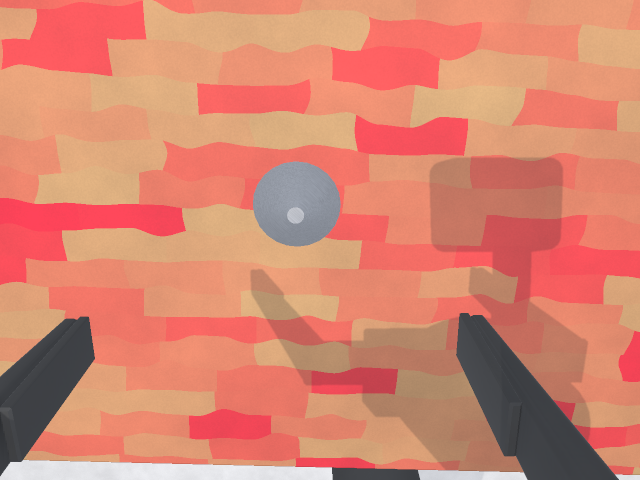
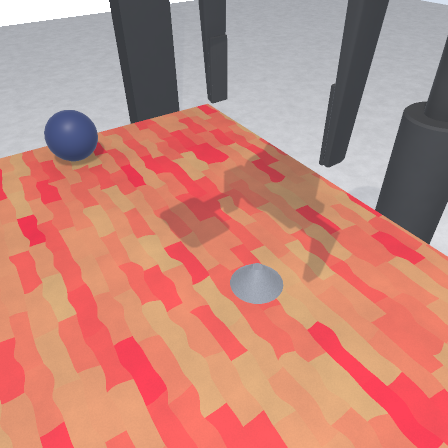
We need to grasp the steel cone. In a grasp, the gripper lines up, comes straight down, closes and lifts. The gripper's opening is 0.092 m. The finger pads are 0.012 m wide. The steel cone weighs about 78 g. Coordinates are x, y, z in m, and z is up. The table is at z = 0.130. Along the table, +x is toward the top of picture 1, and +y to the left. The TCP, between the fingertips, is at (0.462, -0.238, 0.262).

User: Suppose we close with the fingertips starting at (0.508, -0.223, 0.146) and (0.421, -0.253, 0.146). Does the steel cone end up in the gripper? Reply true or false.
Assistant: false

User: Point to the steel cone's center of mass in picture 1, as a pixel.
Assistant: (296, 208)
